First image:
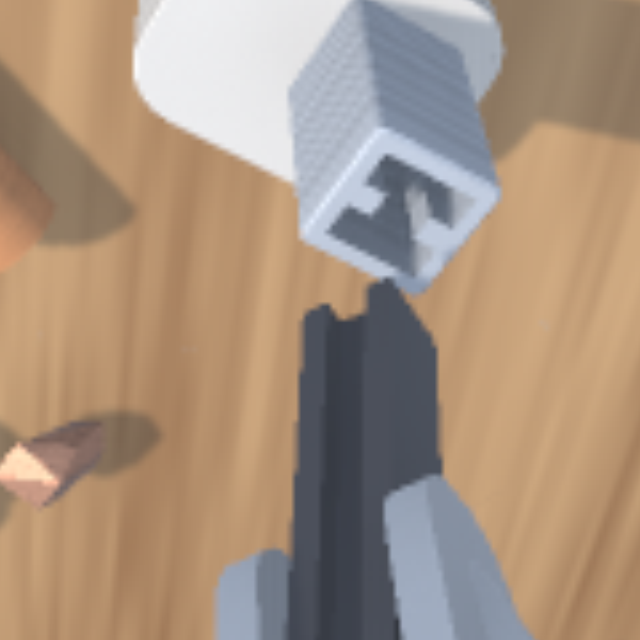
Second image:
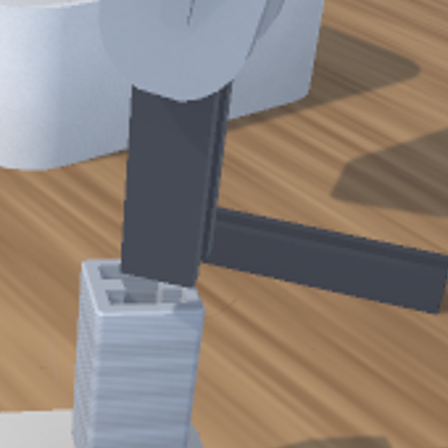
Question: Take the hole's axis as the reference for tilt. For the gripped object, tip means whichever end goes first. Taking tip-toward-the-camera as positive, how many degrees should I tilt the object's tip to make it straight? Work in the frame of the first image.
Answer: -3 degrees

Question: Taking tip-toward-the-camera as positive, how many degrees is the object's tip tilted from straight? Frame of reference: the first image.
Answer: 3 degrees

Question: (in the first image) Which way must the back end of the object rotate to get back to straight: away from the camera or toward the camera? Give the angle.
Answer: Toward the camera, 3°

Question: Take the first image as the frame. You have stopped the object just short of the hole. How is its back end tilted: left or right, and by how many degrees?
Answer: Left, 5°

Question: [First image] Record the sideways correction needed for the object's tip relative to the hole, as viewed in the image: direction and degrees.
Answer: Left, 5°

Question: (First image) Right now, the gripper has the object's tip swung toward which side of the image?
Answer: Right

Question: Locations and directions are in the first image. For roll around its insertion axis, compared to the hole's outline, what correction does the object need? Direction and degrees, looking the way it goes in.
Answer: Counterclockwise 27°

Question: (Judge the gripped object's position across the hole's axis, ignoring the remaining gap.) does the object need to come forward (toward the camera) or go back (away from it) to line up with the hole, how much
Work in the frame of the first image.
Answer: forward, 6.8 mm

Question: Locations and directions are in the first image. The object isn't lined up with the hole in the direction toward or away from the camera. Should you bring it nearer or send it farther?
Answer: Nearer

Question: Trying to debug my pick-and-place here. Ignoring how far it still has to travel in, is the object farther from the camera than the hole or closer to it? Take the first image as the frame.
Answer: Farther

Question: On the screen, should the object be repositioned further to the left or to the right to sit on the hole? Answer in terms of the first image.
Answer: It should be repositioned further to the right.

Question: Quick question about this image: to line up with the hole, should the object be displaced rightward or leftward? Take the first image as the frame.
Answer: It should be displaced rightward.
